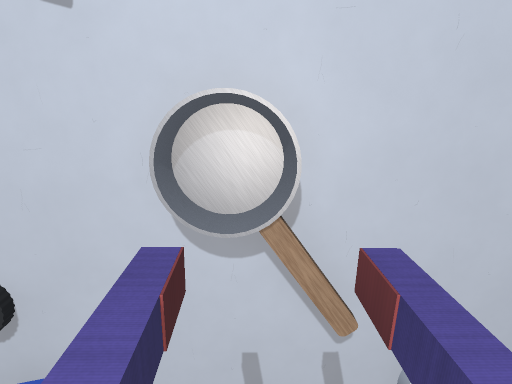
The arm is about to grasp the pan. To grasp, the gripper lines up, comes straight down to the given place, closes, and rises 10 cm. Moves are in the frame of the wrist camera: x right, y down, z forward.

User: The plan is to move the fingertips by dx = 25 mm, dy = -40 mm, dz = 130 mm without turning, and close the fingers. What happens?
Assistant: The fingers miss it, and close on air.

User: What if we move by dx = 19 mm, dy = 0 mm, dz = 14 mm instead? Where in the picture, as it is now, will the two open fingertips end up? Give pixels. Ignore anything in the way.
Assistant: (239, 260) and (391, 261)

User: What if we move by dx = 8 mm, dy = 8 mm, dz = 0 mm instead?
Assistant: (207, 291) and (379, 291)

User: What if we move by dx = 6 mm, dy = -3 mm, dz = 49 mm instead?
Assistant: (219, 239) and (337, 239)

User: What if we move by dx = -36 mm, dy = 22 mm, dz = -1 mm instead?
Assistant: (81, 332) and (256, 331)

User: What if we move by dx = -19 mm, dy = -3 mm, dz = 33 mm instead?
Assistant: (159, 245) and (292, 246)

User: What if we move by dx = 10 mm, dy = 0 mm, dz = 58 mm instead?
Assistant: (229, 242) and (341, 243)

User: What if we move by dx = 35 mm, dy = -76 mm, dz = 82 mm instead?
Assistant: (272, 112) and (369, 114)
